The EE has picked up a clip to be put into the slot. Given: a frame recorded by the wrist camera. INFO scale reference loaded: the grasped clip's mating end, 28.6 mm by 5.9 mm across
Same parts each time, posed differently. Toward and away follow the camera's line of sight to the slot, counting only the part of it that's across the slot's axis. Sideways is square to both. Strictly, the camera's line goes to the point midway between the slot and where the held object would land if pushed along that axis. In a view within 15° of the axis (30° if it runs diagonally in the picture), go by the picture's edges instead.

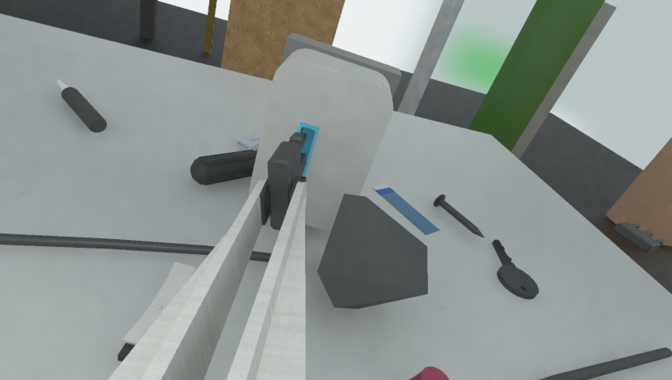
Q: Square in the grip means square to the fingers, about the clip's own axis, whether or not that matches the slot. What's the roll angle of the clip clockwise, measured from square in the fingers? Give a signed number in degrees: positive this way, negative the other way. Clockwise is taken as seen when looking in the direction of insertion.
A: 0.0
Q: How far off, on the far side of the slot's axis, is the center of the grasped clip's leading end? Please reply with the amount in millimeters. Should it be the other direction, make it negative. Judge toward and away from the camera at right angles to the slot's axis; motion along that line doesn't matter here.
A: 0
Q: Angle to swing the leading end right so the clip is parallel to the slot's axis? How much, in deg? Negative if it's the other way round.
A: -3.8
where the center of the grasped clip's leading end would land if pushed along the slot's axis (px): [301, 156]
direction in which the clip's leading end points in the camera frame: [0.14, -0.49, 0.86]

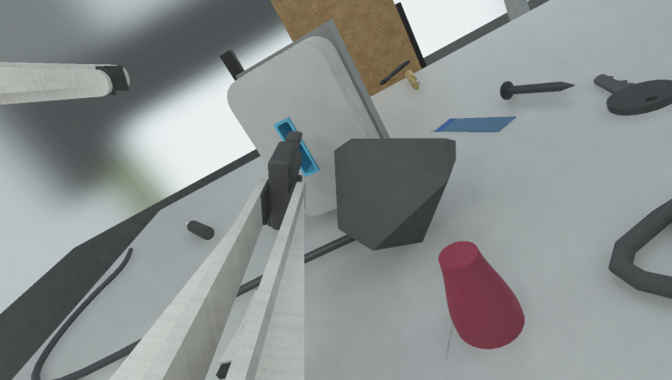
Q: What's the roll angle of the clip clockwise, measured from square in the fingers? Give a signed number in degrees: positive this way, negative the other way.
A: 0.0
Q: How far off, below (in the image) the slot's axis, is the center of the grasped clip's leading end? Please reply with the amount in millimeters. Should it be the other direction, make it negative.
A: -2
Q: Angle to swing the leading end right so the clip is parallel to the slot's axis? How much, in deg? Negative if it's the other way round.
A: 6.1
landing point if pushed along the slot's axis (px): [302, 146]
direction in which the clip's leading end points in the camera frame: [0.08, -0.51, 0.86]

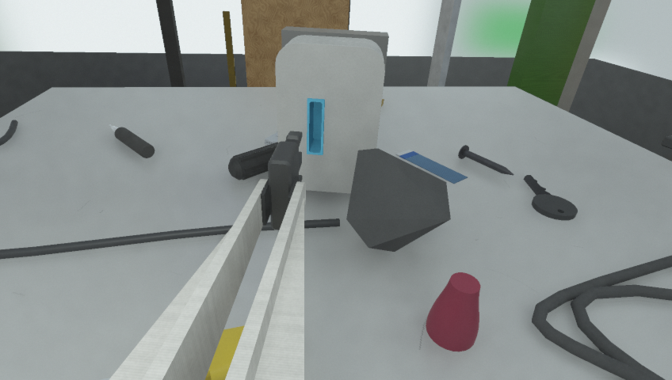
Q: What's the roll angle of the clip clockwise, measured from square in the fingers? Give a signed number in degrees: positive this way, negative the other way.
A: 0.0
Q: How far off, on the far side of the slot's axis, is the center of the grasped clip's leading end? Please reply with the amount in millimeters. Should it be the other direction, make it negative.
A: 5
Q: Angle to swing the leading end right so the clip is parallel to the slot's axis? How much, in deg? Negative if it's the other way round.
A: 0.0
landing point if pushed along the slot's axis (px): [304, 133]
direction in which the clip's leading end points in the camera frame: [0.08, -0.51, 0.86]

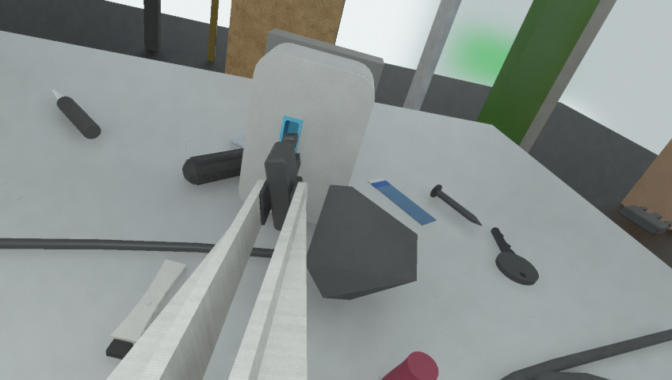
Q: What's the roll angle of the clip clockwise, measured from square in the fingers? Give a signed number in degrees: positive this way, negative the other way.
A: -5.4
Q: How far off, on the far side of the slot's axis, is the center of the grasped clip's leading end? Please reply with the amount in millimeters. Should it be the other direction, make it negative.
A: 1
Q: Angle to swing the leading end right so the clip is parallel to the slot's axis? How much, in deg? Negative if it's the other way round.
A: 0.4
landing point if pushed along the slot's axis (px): [295, 155]
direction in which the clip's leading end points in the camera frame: [0.05, -0.48, 0.88]
